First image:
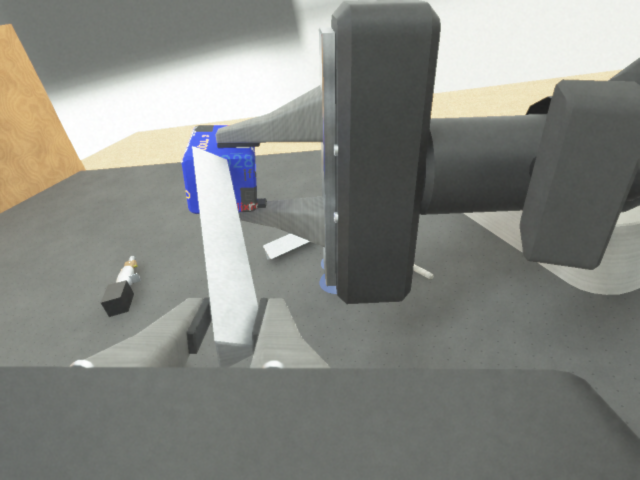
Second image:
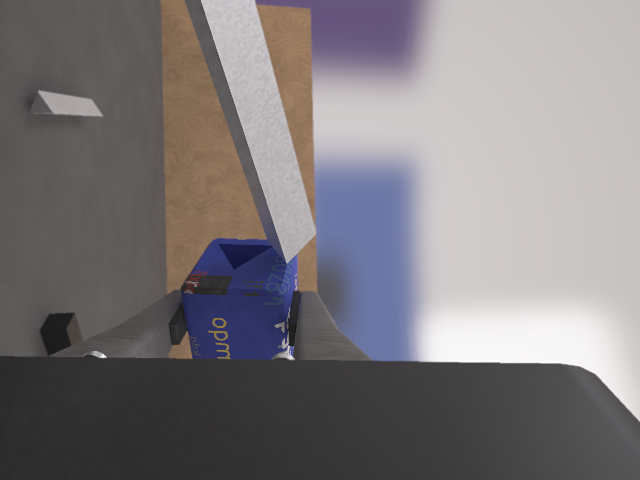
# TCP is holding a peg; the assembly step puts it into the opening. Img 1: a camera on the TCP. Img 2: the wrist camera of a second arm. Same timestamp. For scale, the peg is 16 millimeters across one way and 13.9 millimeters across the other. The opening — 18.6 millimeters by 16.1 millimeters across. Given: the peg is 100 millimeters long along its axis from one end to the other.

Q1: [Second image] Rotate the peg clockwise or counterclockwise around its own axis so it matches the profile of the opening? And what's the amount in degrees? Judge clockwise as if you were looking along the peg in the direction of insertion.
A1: 0°
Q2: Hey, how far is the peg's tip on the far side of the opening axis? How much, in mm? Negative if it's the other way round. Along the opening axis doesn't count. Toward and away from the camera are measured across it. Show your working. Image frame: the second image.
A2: The second image: tip at (290, 246), opening at (242, 252)
The first image: tip at (205, 160), opening at (209, 189)
Let g be the gap along the axis, d the offset away from the second image's camera, and s the offset to the right in the second image
s ≈ 15.0 mm
In the second image it looks 0.3 mm out along the axis: 0.89 g + 0.46 d - 0.03 s = 0.3
In the first image it looks -3.8 mm across the axis (right is positive): -0.89 d - 0.45 s = -3.8
Solving: g = 2.6 mm, d = -3.3 mm
=> -3.3
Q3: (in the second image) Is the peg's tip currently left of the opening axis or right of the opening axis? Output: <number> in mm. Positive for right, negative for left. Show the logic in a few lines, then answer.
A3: Tip at (290, 246), opening at (242, 252)
Gap along the axis ≈ 2.6 mm
Pushed straight in, it lands at (290, 254)
Its miss has a component of 48.3 px right
Scale that way ≈ 3.22 px/mm
Offset = 48.3 / 3.22 = 15.0 mm
=> 15.0
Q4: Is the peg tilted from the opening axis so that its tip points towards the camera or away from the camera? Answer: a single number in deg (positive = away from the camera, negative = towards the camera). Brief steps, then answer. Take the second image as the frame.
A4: If it were straight, the peg would be seen about 63° from end-on
It's seen about 57° from end-on
Its tail end leans 63 - 57 = 6° towards the camera, so its tip points away from the camera
=> 6
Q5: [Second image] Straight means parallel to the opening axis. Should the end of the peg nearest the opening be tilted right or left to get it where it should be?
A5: left
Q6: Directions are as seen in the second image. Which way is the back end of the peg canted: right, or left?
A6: It's canted left.
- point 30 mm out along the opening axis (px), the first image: (203, 220)
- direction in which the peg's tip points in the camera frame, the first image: [-0.27, -0.68, 0.69]
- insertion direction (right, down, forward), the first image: [-0.14, -0.52, 0.84]
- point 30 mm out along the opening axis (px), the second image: (234, 158)
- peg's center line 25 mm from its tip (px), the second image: (268, 174)
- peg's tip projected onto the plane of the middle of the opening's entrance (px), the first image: (206, 158)
